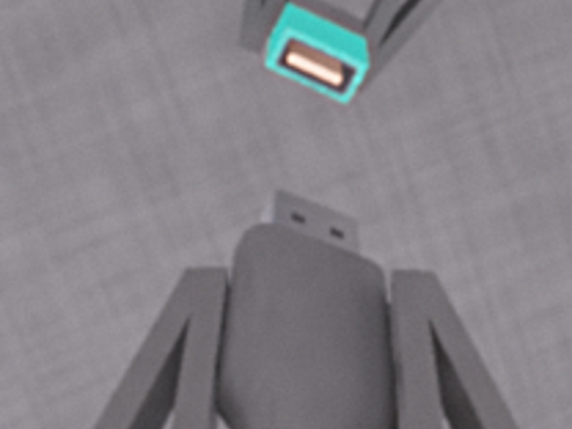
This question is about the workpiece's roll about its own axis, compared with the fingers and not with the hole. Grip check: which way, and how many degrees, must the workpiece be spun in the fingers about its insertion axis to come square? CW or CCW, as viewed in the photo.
CCW 24°
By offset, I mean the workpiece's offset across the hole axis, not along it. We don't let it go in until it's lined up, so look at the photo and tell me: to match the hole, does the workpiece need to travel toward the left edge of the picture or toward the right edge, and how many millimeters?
Toward the right edge, 0.8 mm
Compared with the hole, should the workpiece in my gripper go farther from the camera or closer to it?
It should go closer to the camera.
